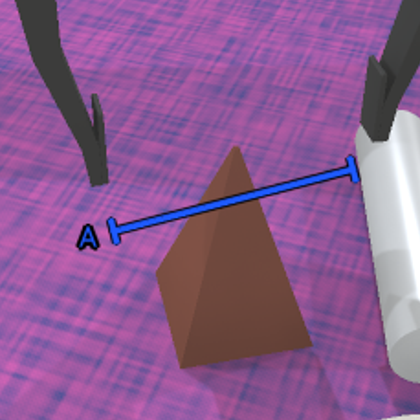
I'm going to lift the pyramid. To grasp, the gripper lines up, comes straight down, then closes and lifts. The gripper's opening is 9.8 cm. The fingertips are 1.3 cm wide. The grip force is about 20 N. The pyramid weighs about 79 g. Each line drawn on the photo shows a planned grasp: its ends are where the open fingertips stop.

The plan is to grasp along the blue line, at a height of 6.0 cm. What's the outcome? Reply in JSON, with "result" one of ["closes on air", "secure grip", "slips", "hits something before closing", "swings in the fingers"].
{"result": "secure grip"}
